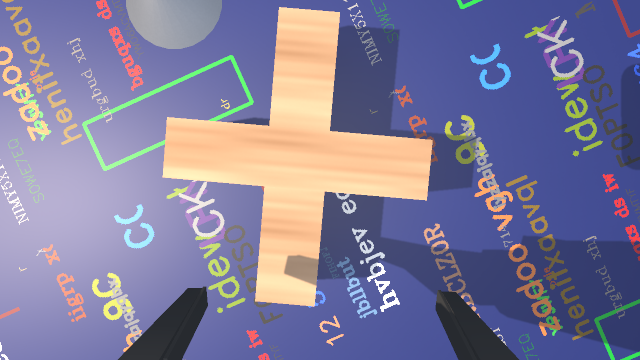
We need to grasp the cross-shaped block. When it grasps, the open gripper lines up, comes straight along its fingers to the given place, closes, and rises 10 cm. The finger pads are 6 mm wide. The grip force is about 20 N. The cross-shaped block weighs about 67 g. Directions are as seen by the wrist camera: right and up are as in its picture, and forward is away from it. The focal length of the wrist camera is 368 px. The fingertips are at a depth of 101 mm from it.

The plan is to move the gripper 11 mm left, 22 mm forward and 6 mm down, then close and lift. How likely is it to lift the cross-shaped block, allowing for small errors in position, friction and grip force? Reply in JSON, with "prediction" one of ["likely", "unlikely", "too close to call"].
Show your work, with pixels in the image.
Open fingertips: (195, 293) and (383, 296)
Their height above the table: 37 mm
Way in: clear.
Between the pads: nothing. They close 5 mm short of it.
Answer: {"prediction": "unlikely"}
